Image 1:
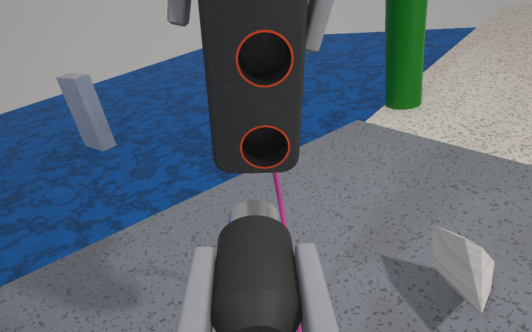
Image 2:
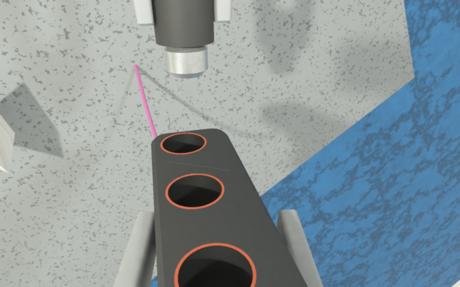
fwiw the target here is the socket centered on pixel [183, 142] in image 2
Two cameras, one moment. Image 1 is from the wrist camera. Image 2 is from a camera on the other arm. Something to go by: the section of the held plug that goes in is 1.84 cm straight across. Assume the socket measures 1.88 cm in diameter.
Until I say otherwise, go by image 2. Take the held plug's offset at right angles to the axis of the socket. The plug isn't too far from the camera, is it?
Yes, it is.

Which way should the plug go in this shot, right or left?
It should go left.

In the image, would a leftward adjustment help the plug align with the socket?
Yes

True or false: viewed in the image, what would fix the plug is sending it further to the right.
False
